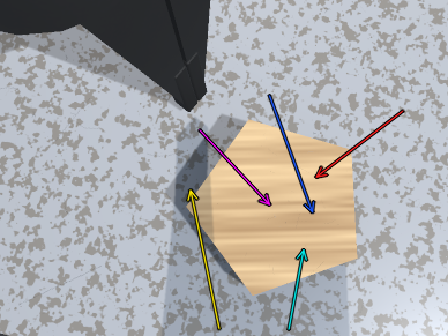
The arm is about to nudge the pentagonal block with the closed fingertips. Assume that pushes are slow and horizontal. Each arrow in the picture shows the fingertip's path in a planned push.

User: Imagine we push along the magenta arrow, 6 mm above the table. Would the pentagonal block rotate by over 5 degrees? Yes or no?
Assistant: No
